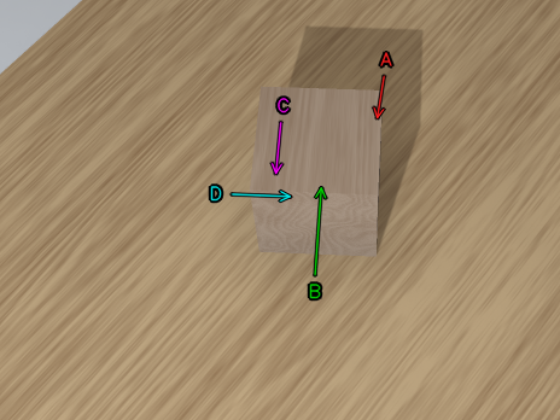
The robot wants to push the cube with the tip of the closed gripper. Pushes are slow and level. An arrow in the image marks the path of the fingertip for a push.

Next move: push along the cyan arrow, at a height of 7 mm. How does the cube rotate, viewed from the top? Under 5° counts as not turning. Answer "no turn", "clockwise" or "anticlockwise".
no turn
